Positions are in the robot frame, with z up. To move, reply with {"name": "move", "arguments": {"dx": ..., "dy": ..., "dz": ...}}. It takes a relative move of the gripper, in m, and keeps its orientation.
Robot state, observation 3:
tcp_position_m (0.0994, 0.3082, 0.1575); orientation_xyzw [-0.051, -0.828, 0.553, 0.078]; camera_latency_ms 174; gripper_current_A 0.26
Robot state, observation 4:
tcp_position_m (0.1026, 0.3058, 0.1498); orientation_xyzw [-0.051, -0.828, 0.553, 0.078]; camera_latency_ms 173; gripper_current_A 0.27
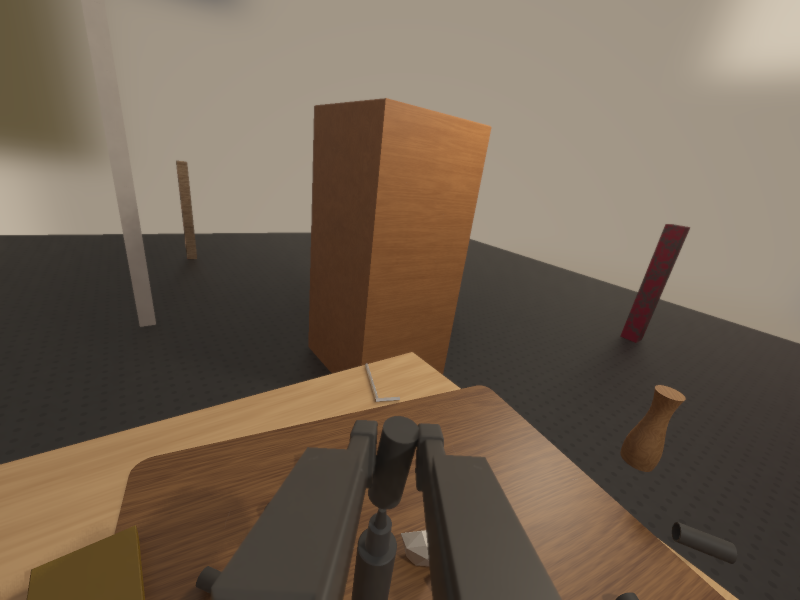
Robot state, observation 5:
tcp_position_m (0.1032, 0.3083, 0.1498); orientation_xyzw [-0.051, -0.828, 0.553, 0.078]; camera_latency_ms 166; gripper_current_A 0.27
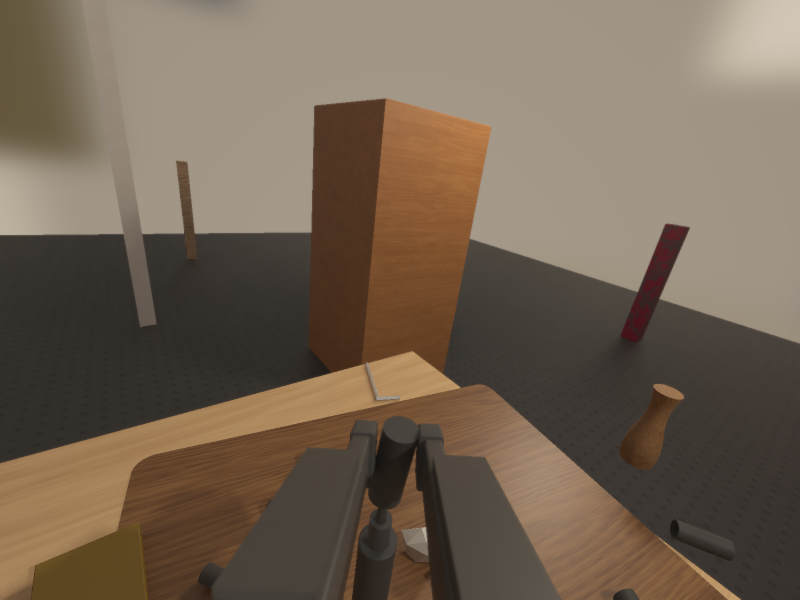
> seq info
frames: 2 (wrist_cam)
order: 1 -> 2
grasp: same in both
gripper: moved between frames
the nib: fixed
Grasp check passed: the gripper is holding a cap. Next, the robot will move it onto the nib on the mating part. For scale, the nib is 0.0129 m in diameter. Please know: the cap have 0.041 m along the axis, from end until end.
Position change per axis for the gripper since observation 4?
(0.0006, 0.0025, 0.0000)

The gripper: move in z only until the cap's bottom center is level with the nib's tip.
{"name": "move", "arguments": {"dx": 0.0000, "dy": 0.0000, "dz": -0.0092}}
